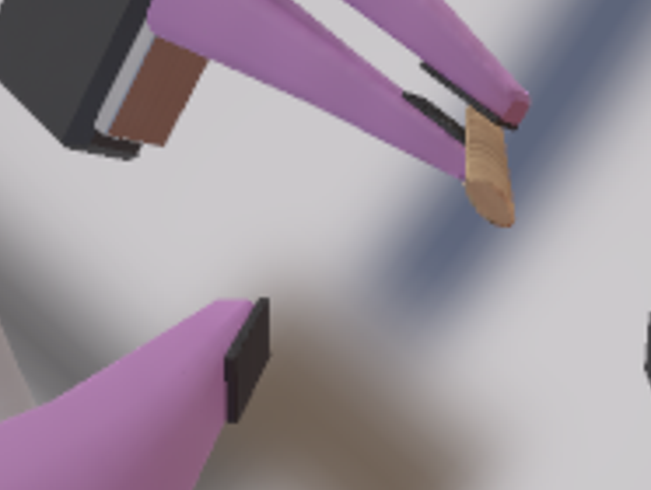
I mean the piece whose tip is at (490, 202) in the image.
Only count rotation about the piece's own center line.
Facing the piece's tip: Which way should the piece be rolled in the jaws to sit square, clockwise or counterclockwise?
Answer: counterclockwise
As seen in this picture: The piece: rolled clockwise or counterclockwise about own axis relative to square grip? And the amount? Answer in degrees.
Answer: clockwise, 16°
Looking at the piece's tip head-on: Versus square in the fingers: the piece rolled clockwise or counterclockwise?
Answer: clockwise
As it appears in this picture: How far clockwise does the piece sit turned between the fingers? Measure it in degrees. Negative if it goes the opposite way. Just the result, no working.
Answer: 16
